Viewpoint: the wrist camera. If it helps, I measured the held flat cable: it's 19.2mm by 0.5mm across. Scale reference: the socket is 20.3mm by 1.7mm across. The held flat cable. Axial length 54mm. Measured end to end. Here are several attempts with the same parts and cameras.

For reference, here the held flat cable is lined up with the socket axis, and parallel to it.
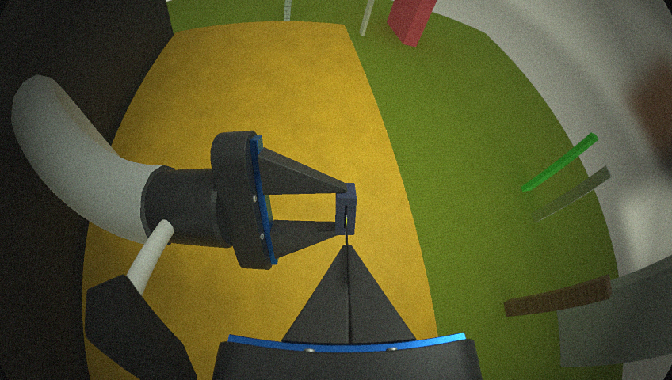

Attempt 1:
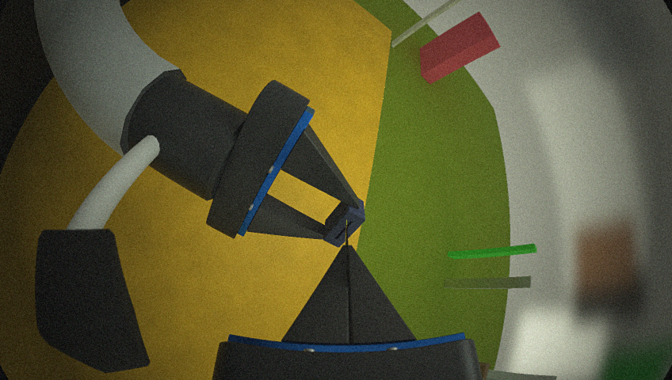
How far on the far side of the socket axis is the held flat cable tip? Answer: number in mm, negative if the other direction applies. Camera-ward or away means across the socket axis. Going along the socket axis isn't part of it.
-3
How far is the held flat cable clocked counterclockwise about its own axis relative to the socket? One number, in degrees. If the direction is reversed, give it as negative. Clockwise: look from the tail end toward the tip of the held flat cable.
33
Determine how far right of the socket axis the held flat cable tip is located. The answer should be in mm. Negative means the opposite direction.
2
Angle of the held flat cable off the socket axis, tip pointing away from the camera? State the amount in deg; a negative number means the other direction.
10
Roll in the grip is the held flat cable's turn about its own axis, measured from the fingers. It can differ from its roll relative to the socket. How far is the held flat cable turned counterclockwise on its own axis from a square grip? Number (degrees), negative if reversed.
0

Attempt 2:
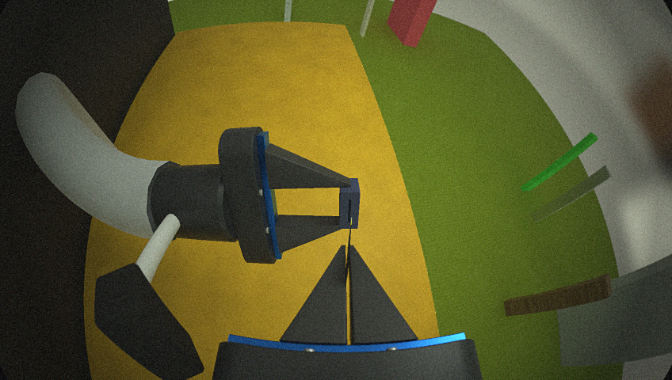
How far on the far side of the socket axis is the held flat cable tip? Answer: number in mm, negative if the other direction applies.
4
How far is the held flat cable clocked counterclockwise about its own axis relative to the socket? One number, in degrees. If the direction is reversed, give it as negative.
-4
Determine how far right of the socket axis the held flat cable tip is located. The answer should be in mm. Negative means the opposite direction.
0
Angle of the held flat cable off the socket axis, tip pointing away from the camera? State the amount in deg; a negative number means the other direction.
6
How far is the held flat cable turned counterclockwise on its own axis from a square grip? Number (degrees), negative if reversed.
-4

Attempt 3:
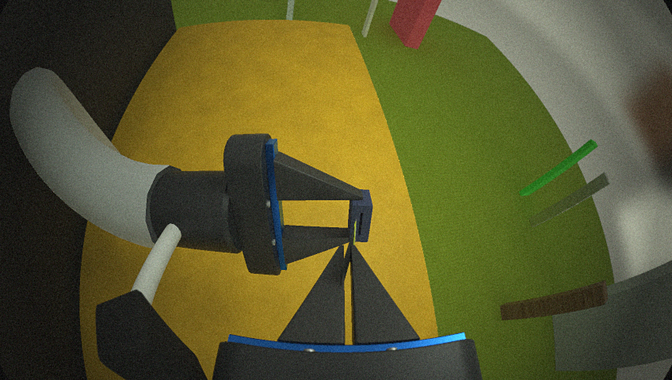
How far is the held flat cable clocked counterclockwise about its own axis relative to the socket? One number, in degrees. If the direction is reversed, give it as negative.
1
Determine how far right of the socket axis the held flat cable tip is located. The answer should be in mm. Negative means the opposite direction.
-4
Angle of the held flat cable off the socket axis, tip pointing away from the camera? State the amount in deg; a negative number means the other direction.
11
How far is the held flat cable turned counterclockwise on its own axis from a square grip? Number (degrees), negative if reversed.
-1

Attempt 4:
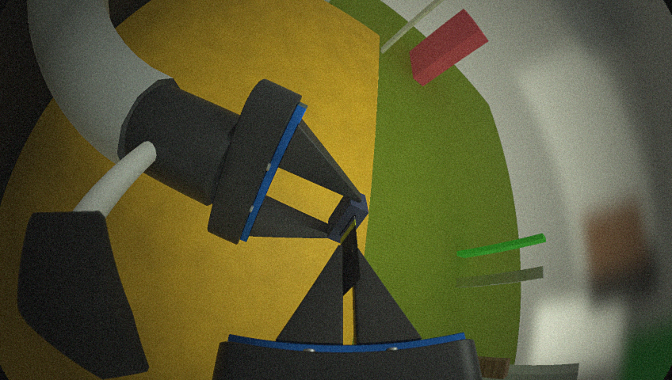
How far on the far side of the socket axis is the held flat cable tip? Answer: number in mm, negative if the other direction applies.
0
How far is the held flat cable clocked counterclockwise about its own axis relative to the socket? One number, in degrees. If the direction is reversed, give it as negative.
0
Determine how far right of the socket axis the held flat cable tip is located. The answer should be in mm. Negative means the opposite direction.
0
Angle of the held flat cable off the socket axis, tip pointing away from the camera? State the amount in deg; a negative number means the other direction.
0
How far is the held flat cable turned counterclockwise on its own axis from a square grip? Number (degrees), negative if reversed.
-28
